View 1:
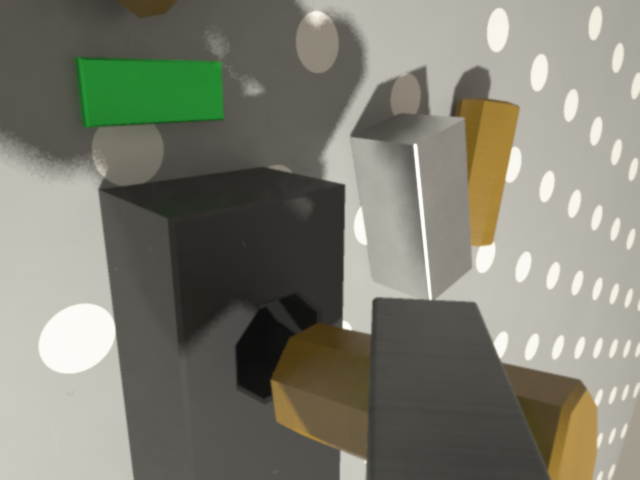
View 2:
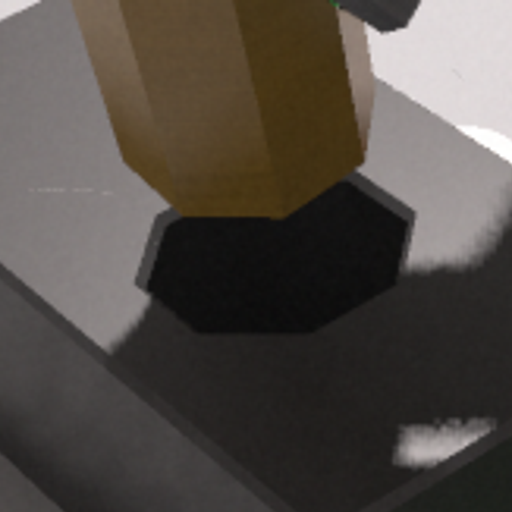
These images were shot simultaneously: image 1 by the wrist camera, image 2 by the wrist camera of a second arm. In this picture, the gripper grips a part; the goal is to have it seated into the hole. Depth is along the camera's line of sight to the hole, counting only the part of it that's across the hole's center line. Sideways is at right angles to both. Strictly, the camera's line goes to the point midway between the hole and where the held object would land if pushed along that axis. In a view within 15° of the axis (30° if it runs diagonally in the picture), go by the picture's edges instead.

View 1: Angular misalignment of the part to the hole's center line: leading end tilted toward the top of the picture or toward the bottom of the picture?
Down

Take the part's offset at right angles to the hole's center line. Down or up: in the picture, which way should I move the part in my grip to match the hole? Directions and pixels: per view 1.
up

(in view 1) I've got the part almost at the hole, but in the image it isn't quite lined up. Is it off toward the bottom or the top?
bottom

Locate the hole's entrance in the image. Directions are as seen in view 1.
(281, 347)

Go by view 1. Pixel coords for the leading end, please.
(306, 376)

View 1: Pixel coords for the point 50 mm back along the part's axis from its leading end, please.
(504, 438)

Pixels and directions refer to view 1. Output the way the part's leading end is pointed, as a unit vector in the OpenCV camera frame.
[-0.76, -0.05, 0.65]

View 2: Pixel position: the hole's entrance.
(276, 247)

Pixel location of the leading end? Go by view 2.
(252, 134)

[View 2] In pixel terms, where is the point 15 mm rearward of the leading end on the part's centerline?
(222, 11)

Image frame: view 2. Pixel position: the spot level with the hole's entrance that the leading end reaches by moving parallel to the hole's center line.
(272, 231)

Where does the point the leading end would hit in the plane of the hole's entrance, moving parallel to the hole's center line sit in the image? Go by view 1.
(277, 358)

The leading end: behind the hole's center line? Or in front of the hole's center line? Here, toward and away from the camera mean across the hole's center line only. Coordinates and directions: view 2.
Behind
